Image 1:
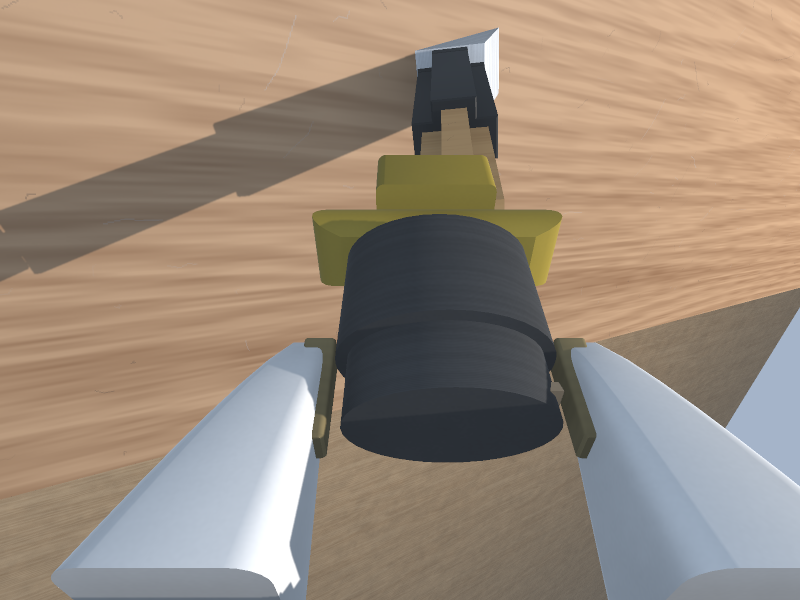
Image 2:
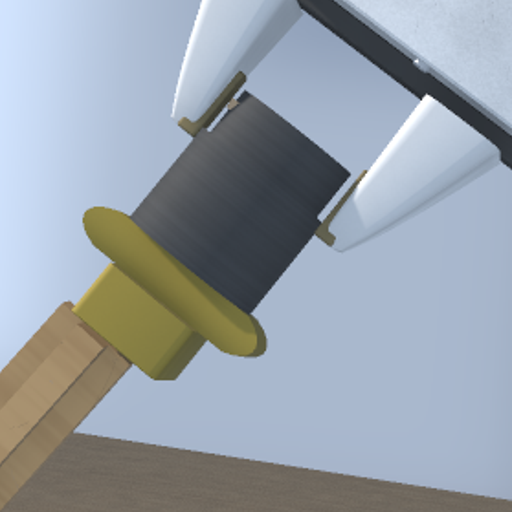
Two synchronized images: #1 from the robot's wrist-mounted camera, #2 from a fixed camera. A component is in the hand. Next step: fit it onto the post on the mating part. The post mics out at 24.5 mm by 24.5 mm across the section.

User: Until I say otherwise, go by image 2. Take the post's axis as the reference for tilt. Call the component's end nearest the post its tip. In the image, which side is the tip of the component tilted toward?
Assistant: Right
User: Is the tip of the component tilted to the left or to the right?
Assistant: The tip is tilted to the right.
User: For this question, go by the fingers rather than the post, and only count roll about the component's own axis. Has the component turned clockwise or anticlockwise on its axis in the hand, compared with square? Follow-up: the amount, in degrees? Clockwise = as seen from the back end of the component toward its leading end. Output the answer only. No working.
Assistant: 0°
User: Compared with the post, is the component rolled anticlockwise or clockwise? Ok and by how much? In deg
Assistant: 7° clockwise
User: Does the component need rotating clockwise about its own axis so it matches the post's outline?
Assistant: no
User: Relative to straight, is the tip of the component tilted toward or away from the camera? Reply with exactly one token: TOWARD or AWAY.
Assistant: TOWARD
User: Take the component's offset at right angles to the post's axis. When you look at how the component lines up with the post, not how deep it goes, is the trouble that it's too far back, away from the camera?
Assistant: No
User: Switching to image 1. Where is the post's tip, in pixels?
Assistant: [460, 216]
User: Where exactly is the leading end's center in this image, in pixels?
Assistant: [431, 203]
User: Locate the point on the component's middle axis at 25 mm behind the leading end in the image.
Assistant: [435, 257]
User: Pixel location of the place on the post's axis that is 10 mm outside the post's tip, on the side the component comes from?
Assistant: [462, 235]
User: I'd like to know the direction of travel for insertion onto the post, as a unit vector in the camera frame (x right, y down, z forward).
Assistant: [0.06, -0.62, 0.78]
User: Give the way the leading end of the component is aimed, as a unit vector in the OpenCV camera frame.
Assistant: [0.00, -0.66, 0.75]
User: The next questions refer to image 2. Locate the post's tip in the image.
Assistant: [99, 332]
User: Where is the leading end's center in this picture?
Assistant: [124, 346]
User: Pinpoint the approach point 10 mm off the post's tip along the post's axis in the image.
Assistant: [124, 304]
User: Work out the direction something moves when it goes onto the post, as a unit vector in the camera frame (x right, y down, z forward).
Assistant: [-0.66, 0.75, -0.05]
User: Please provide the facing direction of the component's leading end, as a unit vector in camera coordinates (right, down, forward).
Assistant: [-0.62, 0.77, -0.11]
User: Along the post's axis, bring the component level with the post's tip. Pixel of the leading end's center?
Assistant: [116, 354]
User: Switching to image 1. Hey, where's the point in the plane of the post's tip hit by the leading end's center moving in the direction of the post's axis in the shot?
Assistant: [431, 198]
